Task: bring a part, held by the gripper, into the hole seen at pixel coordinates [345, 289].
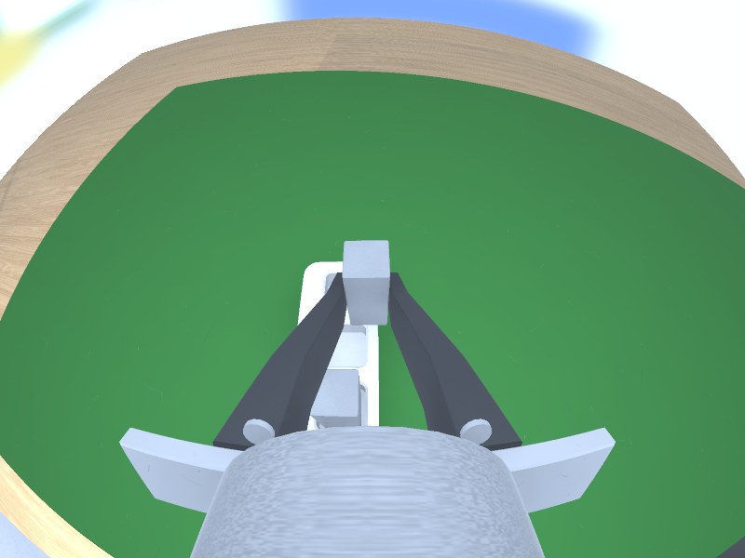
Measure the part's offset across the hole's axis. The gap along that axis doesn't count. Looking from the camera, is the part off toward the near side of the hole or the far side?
Near side
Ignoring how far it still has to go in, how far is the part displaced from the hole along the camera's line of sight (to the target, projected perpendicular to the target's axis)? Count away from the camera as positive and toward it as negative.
-18 mm
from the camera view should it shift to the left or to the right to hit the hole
to the left
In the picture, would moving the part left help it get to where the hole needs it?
Yes
